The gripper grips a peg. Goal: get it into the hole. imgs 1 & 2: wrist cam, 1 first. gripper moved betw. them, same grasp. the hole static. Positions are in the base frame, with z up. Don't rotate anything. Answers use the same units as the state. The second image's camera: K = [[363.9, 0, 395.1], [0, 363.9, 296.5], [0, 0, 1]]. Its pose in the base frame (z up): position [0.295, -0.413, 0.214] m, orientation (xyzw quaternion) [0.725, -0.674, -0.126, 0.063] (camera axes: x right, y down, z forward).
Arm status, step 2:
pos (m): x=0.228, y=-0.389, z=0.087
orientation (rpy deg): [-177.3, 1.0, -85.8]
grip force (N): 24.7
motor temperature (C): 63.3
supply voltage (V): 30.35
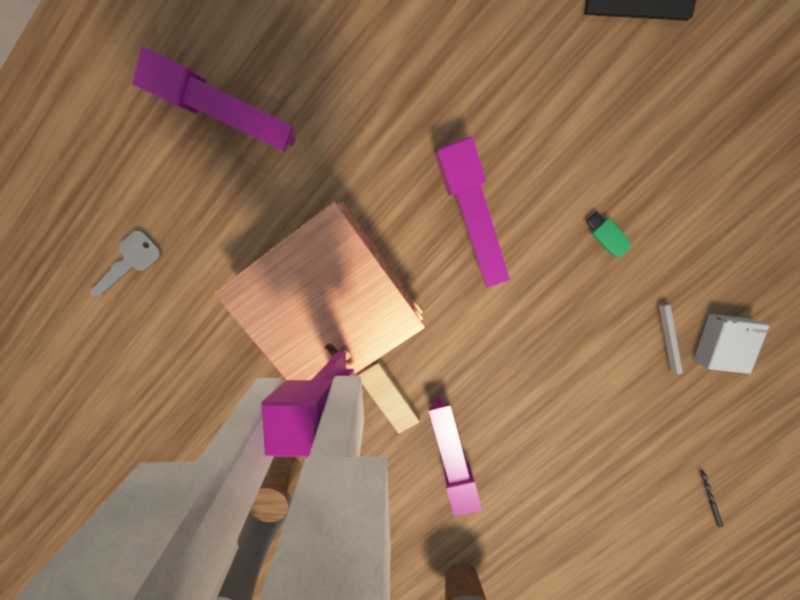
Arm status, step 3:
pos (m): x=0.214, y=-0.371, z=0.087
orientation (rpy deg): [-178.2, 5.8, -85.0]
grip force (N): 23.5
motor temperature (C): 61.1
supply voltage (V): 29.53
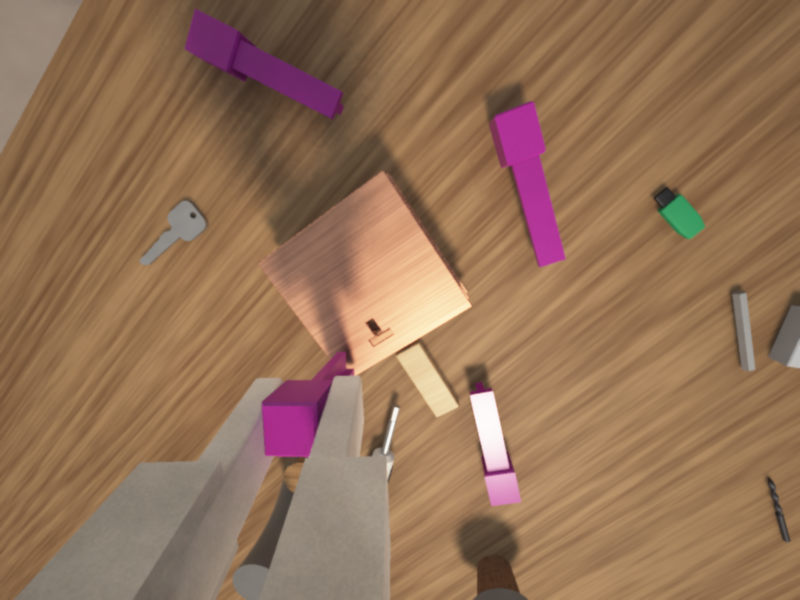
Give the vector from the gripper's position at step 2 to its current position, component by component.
x=-0.014, y=0.018, z=0.000
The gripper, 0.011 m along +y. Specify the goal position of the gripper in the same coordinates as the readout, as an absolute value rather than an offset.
x=0.214, y=-0.360, z=0.087
